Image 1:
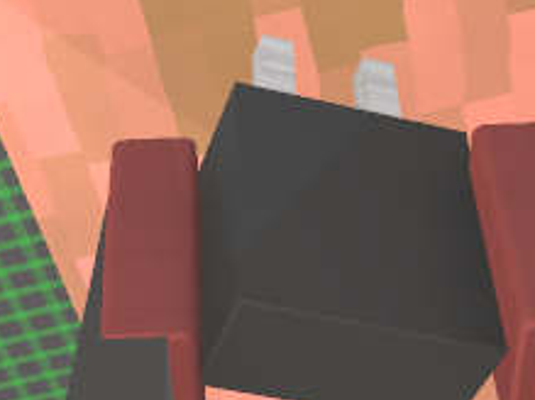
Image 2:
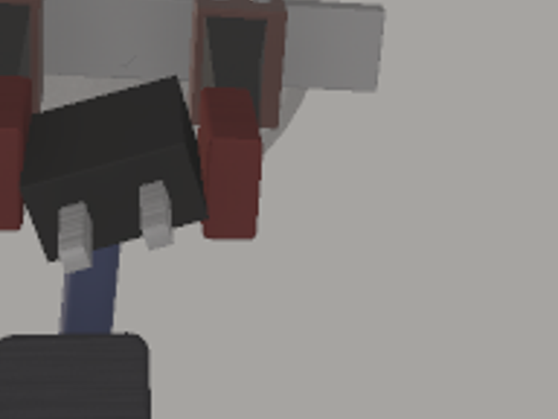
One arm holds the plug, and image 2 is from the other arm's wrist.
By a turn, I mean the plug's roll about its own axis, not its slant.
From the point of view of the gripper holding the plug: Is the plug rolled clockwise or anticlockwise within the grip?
clockwise
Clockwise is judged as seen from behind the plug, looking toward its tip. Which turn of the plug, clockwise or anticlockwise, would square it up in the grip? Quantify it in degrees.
anticlockwise, 19.2°
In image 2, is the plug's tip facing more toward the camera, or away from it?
toward
